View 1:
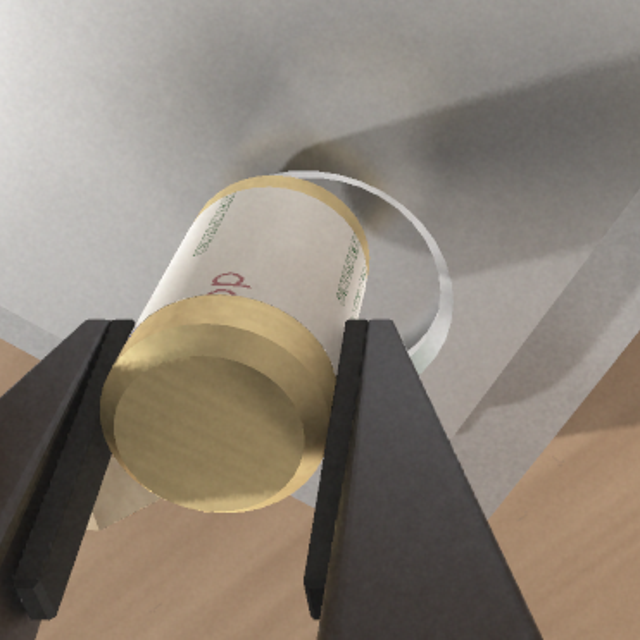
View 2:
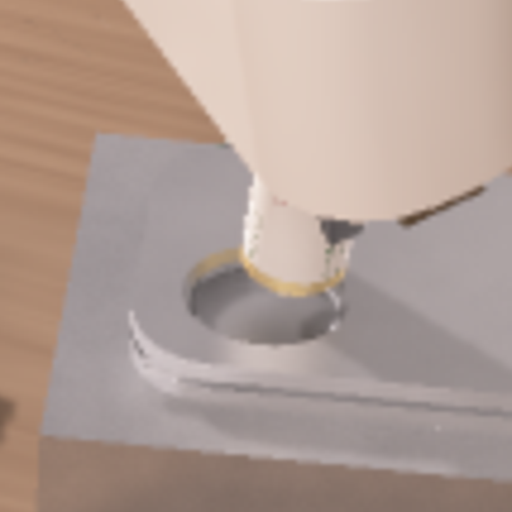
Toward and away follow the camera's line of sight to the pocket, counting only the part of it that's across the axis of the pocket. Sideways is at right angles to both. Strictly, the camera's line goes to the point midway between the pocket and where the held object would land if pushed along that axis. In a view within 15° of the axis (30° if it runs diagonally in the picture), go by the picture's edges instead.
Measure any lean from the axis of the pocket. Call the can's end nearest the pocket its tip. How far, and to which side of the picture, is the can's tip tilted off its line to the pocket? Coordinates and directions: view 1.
4° to the left
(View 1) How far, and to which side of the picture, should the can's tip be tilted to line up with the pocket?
4° to the right
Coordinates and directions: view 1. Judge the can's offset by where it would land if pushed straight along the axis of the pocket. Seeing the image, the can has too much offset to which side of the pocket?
The left
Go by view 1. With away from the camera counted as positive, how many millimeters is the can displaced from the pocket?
-5.4 mm
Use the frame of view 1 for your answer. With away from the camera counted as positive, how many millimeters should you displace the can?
5.4 mm
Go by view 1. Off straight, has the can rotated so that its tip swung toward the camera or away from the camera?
Away from the camera
